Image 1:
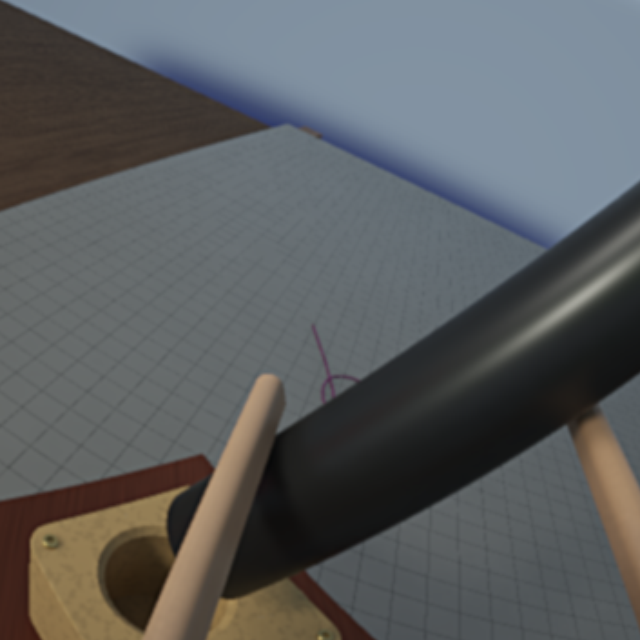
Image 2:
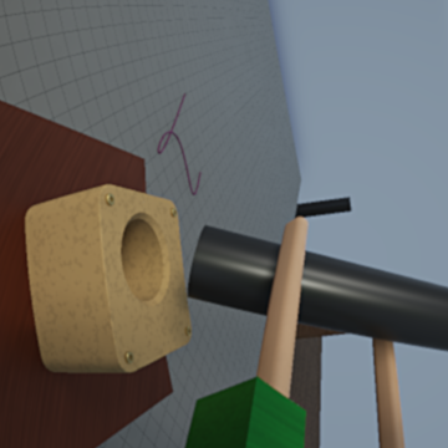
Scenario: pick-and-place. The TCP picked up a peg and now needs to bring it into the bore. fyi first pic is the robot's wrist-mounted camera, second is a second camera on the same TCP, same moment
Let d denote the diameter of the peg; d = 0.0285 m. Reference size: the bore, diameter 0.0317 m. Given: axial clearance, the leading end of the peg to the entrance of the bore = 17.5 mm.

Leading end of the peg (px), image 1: (214, 543)
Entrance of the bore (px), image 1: (168, 581)
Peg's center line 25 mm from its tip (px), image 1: (291, 503)
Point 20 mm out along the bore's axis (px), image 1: (184, 537)
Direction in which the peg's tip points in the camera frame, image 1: [-0.80, 0.59, 0.11]
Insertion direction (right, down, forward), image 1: [-0.43, 0.88, 0.21]
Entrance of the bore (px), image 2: (147, 259)
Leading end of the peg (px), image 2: (196, 261)
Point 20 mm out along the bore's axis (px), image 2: (193, 252)
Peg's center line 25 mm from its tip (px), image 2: (259, 276)
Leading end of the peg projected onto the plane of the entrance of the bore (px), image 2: (158, 266)
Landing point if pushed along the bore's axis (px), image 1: (199, 581)
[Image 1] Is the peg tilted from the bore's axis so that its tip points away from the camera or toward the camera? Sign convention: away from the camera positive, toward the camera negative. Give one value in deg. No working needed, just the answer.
-1
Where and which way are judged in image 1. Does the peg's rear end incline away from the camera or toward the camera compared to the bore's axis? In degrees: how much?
Away, 1 degree
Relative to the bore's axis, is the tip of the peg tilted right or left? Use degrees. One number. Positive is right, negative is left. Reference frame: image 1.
-28
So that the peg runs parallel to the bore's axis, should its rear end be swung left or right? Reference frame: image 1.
Left
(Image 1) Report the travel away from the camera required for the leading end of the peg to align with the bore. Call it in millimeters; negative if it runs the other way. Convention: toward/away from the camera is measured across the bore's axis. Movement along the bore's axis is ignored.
-4.0
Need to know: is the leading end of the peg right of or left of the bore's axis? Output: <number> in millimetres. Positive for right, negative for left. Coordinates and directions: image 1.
7.0
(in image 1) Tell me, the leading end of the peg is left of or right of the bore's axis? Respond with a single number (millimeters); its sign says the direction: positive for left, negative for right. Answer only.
-7.0
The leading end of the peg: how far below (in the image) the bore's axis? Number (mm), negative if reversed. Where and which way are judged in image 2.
3.4
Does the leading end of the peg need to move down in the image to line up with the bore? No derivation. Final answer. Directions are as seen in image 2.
No
